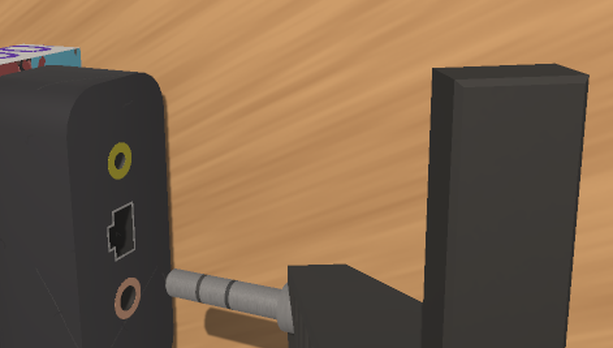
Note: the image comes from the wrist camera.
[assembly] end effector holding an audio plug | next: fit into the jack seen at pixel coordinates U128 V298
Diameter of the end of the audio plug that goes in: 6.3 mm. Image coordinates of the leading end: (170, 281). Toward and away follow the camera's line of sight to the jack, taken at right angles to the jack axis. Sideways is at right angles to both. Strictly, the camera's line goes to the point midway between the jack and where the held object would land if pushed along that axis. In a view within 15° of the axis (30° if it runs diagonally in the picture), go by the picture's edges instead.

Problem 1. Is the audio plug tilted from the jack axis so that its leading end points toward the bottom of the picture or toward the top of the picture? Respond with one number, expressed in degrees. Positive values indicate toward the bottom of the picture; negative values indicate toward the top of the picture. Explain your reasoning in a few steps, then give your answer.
Leading end at (170, 281)
30 mm back along its center line: (287, 306)
If it were straight, that would be at (287, 315)
The difference has a component of 8.9 px toward the top of the picture
At about 4.91 px/mm, that's 8.9 / 4.91 = 1.8 mm
Its tail end leans asin(1.8 / 30) = 3° that way, so its leading end points toward the bottom of the picture
So: 3

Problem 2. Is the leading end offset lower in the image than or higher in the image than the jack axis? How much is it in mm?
Higher, 6.7 mm

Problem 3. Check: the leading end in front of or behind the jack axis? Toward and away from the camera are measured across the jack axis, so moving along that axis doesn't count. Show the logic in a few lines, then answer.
Leading end at (170, 281), jack at (128, 298)
Gap along the axis ≈ 18.6 mm
Pushed straight in, it lands at (109, 264)
Its miss has a component of 27.6 px toward the viewer
Scale that way ≈ 2.32 px/mm
Offset = 27.6 / 2.32 = 11.9 mm
So: In front
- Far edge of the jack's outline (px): (134, 300)
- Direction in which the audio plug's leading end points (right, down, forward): [-0.81, -0.03, 0.59]
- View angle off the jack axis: 55°
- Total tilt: 4°
